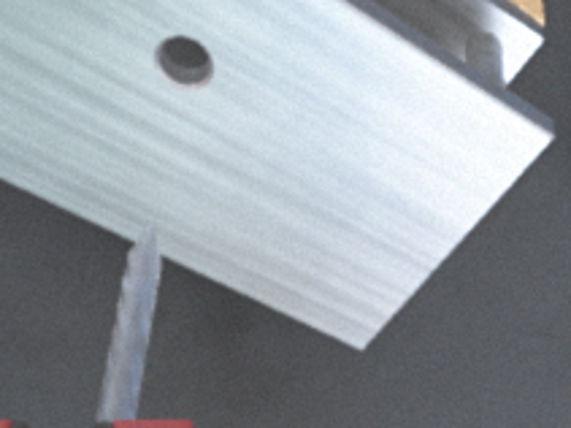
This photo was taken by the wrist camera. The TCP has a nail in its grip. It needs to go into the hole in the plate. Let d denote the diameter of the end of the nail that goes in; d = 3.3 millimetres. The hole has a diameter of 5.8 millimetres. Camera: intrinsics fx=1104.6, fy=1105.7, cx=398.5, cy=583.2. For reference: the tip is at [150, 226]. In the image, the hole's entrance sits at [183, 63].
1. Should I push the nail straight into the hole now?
Yes. It's lined up and straight, so guide it straight in.
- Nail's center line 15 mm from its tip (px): [131, 334]
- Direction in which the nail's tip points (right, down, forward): [0.00, -0.84, 0.54]
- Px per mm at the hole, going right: 9.2
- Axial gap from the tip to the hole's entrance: 27 mm
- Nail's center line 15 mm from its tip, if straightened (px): [131, 333]
